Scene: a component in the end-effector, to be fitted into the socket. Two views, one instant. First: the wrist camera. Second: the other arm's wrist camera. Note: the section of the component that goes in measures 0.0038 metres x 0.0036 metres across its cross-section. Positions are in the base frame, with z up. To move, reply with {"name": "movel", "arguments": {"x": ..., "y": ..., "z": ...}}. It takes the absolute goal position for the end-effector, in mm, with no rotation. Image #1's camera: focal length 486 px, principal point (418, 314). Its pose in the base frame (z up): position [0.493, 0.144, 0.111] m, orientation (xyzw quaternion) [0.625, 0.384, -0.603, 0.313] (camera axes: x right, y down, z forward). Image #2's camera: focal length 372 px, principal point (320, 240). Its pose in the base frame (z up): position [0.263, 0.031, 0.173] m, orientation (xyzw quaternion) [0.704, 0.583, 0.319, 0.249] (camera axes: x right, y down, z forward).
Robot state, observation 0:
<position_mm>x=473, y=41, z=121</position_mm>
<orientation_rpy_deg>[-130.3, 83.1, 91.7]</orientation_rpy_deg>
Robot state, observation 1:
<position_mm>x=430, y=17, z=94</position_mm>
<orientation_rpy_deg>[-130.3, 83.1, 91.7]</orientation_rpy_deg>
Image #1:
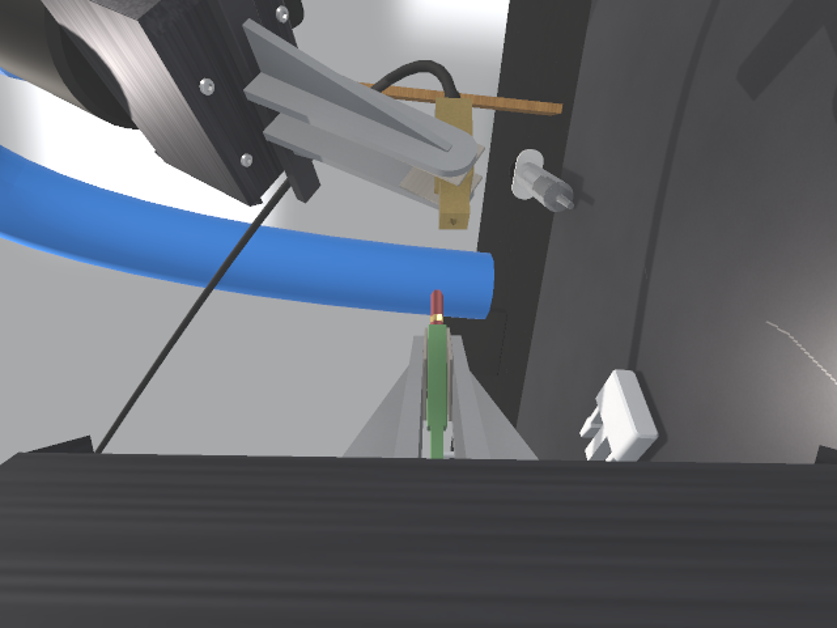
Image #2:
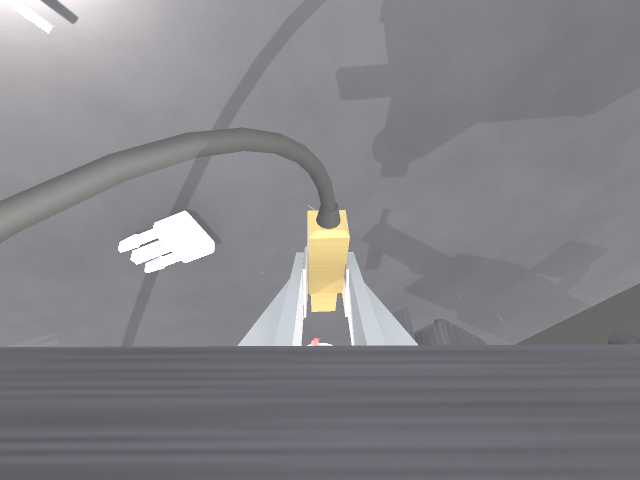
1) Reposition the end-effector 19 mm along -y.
{"name": "movel", "arguments": {"x": 430, "y": -2, "z": 94}}
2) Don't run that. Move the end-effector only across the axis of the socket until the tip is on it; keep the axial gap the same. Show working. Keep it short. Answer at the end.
Now at x=430, y=17, z=94
Move by x=0, y=3, z=-5
x: 430 + 0 = 430
y: 17 + 3 = 20
z: 94 - 5 = 89
Final answer: {"name": "movel", "arguments": {"x": 430, "y": 20, "z": 89}}
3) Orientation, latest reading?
[-130.3, 83.1, 91.7]
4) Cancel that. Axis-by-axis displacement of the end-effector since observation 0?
x=-43, y=-24, z=-27
